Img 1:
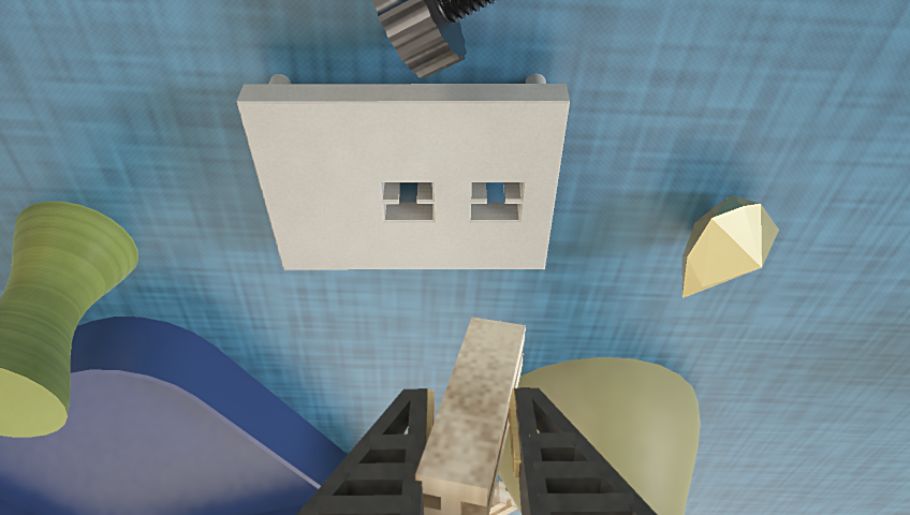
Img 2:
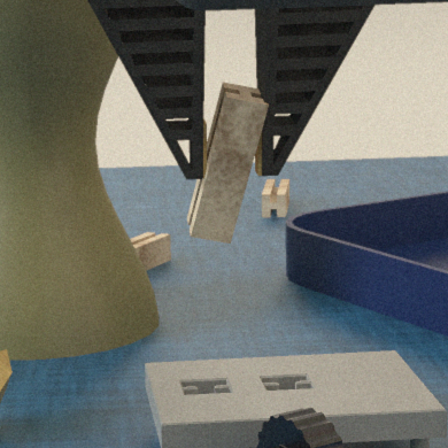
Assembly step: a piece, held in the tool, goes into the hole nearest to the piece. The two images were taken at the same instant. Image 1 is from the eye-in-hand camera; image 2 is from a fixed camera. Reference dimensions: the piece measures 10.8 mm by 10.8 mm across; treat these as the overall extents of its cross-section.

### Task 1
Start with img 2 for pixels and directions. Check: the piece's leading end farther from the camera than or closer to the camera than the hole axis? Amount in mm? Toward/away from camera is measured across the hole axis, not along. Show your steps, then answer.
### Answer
Img 2: tip at (208, 231), hole at (206, 386)
Img 1: tip at (497, 342), hole at (496, 202)
Let g be the gap along the axis, d the offset away from img 2's camera, and s the offset to the right in img 2
s ≈ 1.8 mm
In img 2 it looks 40.6 mm out along the axis: 0.95 g + 0.3 d = 40.6
In img 1 it looks 28.3 mm out along the axis: 0.66 g + 0.73 d - 0.16 s = 28.3
Solving: g = 42.5 mm, d = 0.7 mm
=> farther, 0.7 mm
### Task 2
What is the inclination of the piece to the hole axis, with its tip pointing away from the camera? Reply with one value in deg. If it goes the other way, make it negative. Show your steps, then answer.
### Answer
If it were straight, the piece would be seen about 78° from end-on
It's seen about 65° from end-on
Its rear end leans 78 - 65 = 13° closer to the camera, so its tip points farther from the camera
=> 13
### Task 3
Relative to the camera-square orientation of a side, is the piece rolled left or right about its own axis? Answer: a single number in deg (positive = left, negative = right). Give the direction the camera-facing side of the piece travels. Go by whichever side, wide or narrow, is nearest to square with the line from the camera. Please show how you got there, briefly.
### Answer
Across its tip, its midline runs from (188, 227) to (228, 234)
Square to the camera, that would run from (188, 225) to (228, 236)
So it's rolled about 12° right
=> -12
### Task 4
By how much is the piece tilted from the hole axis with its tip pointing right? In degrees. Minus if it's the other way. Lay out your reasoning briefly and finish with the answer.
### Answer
Tip at (208, 231)
30 mm back along its center line: (235, 129)
If it were straight, that would be at (205, 119)
The difference has a component of 29.9 px right
At about 3.84 px/mm, that's 29.9 / 3.84 = 7.8 mm
Its rear end leans asin(7.8 / 30) = 15° that way, so its tip points left
=> -15
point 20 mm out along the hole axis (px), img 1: (500, 261)
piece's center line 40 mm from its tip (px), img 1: (451, 505)
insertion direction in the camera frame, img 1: [0.00, -0.72, 0.70]
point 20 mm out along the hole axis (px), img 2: (204, 313)
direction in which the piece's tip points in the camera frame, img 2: [-0.21, 0.91, 0.37]
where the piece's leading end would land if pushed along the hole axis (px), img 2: (212, 385)
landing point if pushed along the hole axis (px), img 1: (488, 204)
